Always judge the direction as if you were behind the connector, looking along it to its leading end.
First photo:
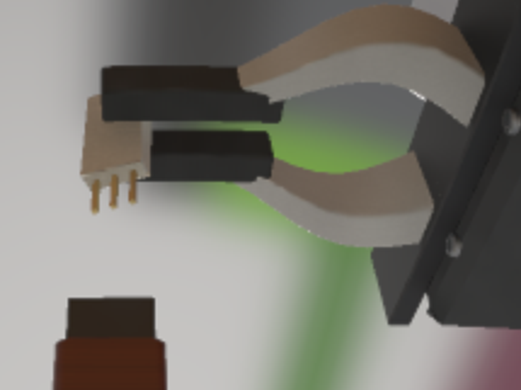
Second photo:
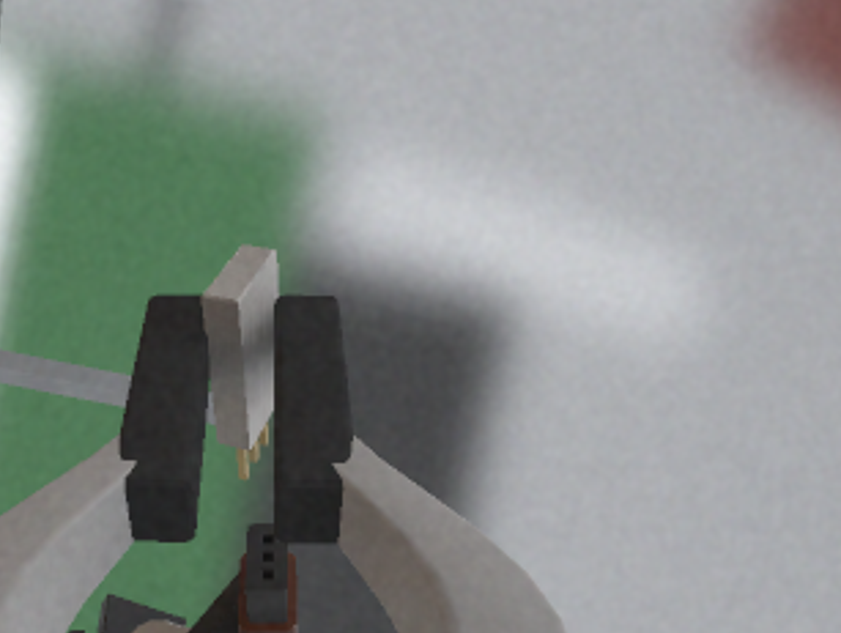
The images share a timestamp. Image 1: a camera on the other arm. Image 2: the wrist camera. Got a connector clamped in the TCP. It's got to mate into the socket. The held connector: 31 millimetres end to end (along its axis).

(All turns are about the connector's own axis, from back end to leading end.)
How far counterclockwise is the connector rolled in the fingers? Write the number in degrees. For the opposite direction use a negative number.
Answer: -21
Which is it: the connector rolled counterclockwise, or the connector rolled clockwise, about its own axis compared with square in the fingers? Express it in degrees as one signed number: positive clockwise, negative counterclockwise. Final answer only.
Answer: 21
